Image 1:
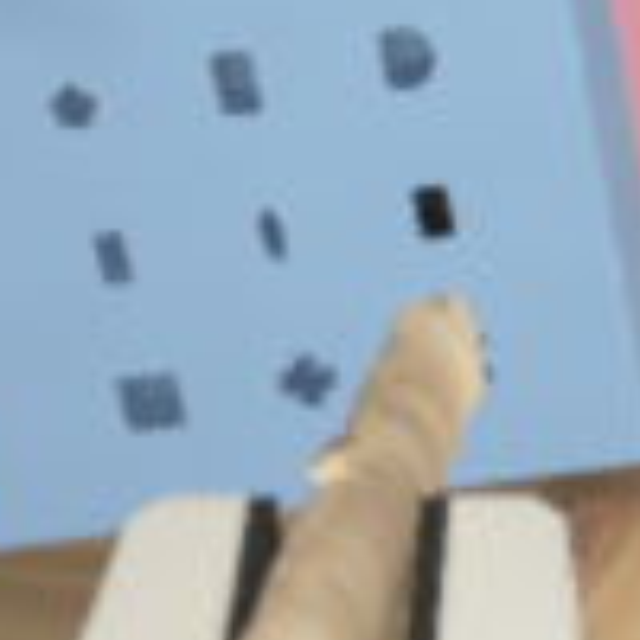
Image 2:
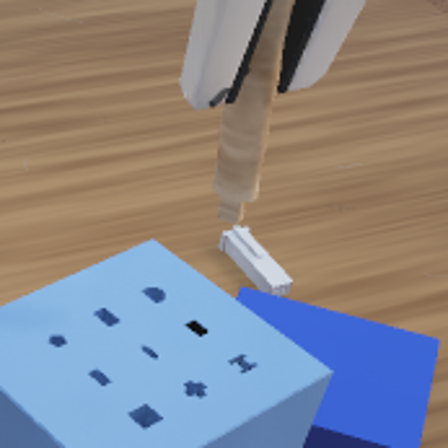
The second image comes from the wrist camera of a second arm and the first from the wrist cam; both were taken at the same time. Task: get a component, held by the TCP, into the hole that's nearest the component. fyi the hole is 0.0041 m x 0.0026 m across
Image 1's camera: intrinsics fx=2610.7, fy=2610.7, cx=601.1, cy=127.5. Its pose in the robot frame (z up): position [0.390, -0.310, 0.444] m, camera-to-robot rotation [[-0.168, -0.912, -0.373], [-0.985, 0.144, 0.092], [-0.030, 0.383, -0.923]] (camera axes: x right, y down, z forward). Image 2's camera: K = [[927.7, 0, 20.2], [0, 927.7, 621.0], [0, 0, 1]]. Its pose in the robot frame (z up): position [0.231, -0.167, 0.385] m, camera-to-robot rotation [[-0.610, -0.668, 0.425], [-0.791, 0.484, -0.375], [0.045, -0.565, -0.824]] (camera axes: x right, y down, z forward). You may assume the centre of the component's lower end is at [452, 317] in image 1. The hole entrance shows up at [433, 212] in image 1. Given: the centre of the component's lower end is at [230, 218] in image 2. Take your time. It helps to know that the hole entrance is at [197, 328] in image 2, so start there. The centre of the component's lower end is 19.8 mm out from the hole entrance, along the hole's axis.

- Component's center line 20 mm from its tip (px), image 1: [381, 480]
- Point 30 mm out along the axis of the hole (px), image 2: [236, 168]
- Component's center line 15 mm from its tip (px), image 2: [244, 131]
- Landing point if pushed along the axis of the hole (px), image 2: [205, 318]
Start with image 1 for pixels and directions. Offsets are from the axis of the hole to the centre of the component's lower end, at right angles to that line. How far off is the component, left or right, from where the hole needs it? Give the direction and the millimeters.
2.6 mm right
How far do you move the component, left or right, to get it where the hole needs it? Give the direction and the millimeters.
2.6 mm left
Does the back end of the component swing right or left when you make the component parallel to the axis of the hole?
Right
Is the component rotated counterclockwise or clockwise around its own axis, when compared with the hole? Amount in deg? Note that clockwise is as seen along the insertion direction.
Can't tell exactly from this view: somewhere between 0° and 31° counterclockwise. I'd look again from closer, or from another side.
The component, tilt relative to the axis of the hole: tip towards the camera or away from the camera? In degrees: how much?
2° towards
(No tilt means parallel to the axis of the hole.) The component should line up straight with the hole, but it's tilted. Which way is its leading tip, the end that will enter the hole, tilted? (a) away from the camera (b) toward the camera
b
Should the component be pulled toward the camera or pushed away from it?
pushed
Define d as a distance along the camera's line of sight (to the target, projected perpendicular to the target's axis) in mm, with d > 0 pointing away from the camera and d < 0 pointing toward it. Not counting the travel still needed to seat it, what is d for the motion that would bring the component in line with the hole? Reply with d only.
2.3
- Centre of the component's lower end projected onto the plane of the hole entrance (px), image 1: [476, 190]
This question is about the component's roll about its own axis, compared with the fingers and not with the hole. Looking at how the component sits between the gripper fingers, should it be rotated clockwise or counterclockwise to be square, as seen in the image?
Clockwise
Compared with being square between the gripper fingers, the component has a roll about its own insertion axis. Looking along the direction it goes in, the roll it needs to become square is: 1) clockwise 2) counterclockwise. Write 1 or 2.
1
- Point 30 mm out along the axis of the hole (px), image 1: [388, 420]
